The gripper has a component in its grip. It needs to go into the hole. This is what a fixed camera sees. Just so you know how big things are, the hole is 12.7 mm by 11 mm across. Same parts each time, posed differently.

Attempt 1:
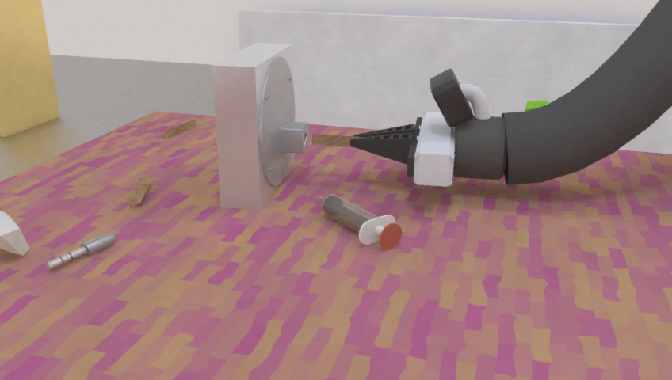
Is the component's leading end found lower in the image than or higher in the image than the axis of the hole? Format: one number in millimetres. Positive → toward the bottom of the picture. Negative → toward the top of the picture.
0
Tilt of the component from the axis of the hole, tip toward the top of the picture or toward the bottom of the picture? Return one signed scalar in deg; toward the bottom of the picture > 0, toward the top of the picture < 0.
0
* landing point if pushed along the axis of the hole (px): (305, 137)
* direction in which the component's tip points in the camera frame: [-0.98, -0.08, 0.16]

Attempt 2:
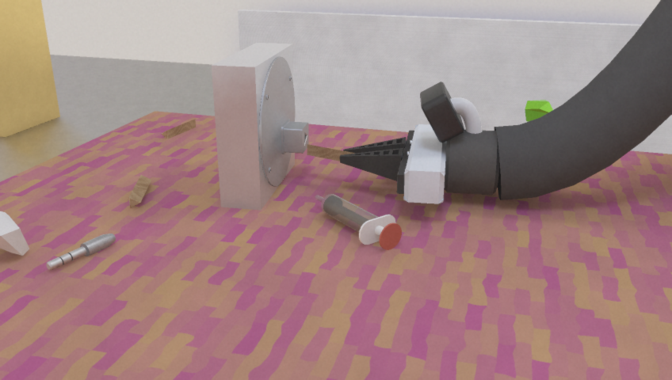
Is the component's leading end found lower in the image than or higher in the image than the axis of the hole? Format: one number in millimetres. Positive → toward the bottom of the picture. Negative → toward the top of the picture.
+10
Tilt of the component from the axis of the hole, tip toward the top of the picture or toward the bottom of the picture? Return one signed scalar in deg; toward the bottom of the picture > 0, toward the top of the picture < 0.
-6
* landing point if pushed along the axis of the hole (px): (305, 148)
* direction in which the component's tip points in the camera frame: [-0.86, -0.20, 0.47]

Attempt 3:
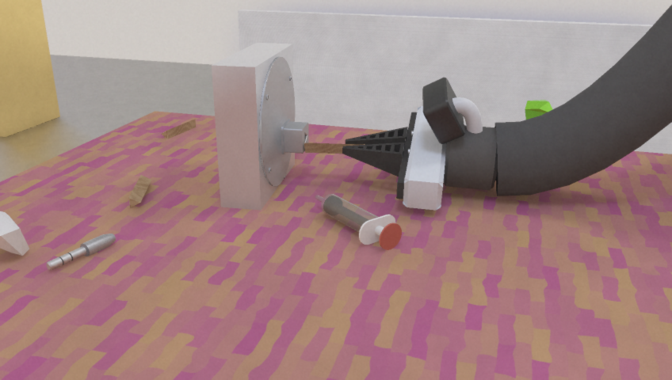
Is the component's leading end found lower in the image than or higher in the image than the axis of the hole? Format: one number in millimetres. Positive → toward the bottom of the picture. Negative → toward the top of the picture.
+8
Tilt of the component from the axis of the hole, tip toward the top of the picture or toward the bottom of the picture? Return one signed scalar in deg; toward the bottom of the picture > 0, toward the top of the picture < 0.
+2
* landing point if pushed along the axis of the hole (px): (304, 146)
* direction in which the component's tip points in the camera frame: [-0.99, -0.05, 0.16]
